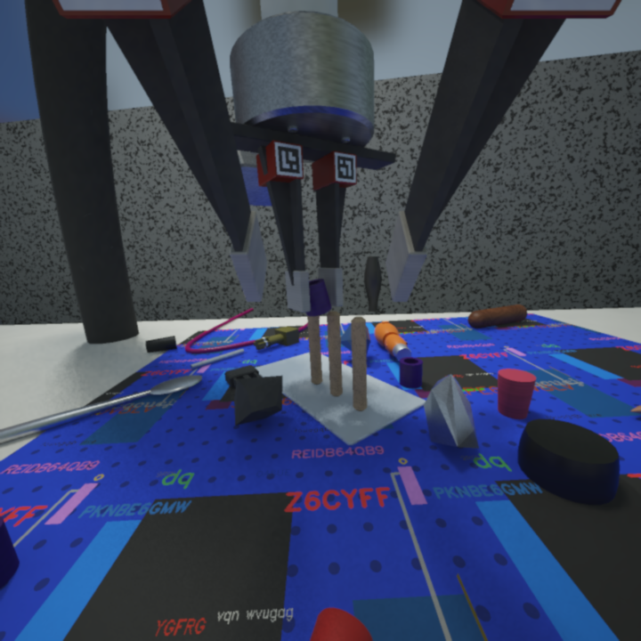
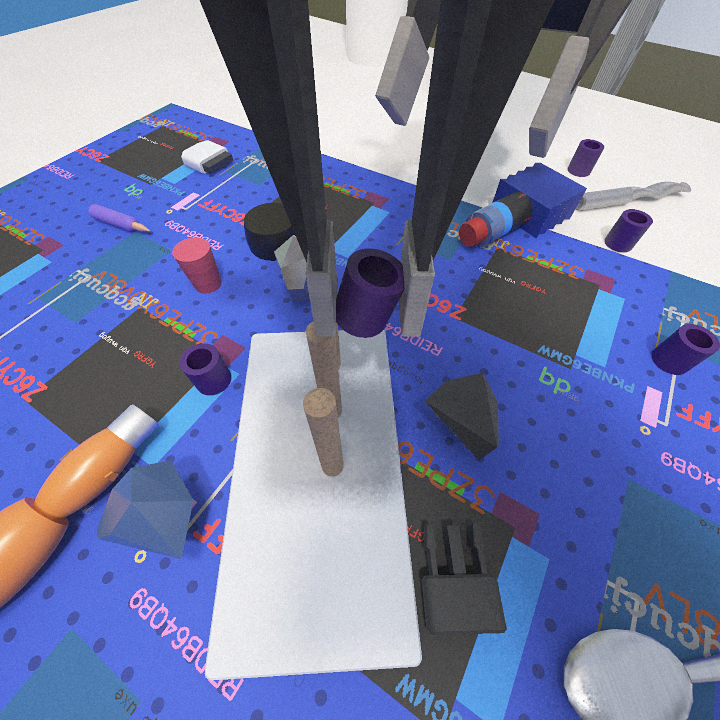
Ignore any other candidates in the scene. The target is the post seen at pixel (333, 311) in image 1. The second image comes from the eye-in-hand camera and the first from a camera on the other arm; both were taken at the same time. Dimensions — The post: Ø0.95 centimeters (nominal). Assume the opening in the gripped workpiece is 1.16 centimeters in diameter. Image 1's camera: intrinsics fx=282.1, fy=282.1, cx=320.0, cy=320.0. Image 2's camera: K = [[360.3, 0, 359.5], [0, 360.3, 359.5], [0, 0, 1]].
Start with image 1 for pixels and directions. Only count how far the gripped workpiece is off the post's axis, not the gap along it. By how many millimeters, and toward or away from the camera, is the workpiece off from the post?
9 mm toward the camera.
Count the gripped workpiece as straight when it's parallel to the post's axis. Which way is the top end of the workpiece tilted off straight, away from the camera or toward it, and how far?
Toward the camera, 7 degrees
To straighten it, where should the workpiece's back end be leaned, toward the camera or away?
It should be leaned away from the camera.
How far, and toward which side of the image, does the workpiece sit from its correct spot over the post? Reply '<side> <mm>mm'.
left 10mm
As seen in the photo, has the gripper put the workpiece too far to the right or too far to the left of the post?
It has put it too far to the left.
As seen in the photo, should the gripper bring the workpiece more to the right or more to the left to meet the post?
It should bring it more to the right.
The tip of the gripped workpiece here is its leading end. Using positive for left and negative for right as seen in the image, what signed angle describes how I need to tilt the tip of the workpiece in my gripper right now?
13°
